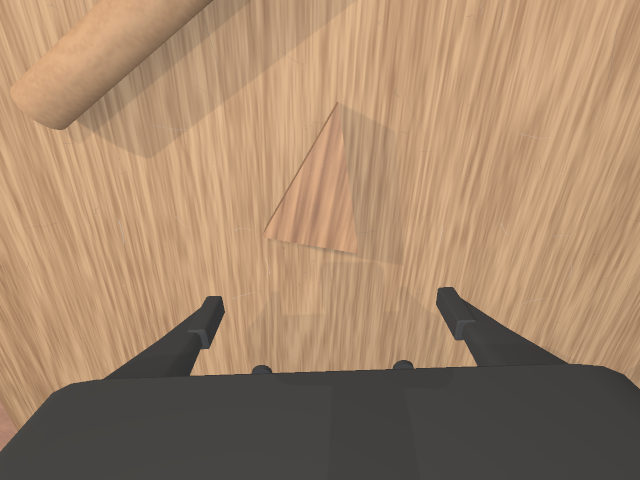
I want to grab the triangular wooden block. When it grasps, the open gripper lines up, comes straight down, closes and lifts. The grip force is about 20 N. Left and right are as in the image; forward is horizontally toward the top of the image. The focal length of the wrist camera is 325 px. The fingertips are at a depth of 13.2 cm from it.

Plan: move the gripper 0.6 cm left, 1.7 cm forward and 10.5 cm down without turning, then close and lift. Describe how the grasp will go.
It's held firmly, and lifts cleanly.

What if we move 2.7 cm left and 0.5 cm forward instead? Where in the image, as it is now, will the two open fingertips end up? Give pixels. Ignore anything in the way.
(154, 293) and (369, 285)

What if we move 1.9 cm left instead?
(176, 304) and (388, 296)
